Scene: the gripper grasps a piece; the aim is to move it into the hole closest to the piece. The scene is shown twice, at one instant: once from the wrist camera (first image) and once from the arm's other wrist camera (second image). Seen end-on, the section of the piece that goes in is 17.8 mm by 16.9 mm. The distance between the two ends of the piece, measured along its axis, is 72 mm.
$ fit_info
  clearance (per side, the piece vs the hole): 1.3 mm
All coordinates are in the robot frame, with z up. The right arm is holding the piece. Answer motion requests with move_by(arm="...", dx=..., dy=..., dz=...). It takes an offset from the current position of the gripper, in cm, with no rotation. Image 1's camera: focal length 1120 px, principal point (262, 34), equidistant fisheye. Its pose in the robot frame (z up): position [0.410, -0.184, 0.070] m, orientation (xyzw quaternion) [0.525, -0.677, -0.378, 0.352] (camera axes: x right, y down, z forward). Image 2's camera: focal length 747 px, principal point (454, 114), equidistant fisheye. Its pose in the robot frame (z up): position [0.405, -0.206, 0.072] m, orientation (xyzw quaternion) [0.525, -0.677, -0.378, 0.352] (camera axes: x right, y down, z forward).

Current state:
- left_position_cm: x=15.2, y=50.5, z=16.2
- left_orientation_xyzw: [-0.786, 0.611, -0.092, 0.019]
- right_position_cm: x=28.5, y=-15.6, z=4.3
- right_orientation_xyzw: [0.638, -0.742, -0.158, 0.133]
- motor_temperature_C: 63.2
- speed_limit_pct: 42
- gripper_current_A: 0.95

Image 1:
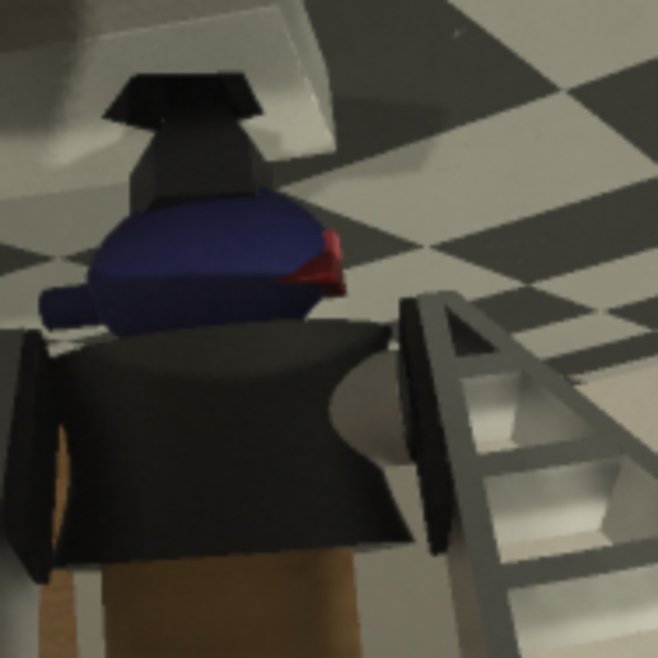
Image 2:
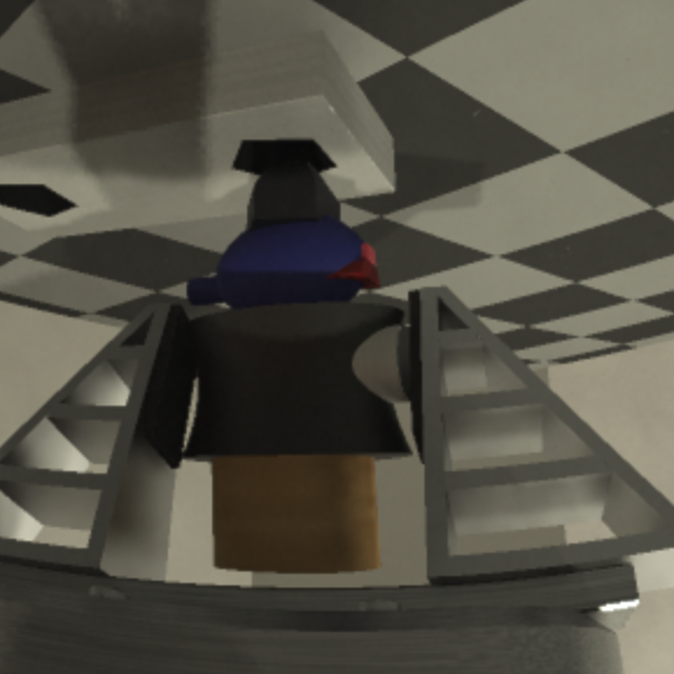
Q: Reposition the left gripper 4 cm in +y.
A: move_by(arm="left", dx=0.0, dy=4.0, dz=0.0)

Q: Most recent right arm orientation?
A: [0.638, -0.742, -0.158, 0.133]

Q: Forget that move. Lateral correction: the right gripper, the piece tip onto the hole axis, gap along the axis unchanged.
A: move_by(arm="right", dx=0.1, dy=0.1, dz=0.0)
